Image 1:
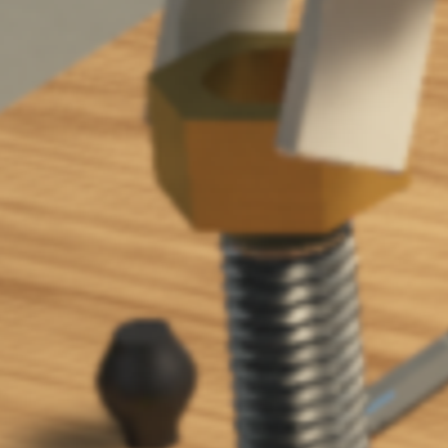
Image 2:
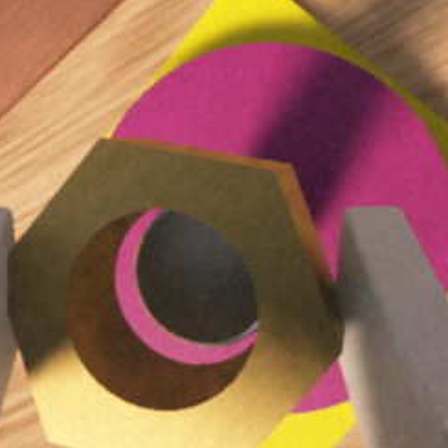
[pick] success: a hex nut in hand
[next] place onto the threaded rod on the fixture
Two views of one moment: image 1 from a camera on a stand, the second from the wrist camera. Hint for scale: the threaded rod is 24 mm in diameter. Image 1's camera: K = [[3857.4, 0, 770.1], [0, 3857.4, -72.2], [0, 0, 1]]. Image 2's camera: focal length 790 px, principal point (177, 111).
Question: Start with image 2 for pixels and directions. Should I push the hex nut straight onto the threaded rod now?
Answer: Yes. It's lined up and straight, so push it straight on.
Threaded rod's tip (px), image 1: (285, 220)
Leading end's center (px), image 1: (282, 185)
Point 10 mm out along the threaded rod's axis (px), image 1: (281, 166)
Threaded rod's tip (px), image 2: (203, 272)
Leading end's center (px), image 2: (194, 280)
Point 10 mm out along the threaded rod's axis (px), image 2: (189, 284)
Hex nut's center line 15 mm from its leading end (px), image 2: (169, 300)
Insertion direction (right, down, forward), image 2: [0.24, 0.03, 0.97]
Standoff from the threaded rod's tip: 6.6 mm
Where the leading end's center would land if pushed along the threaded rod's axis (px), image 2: (203, 272)
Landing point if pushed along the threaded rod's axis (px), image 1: (285, 219)
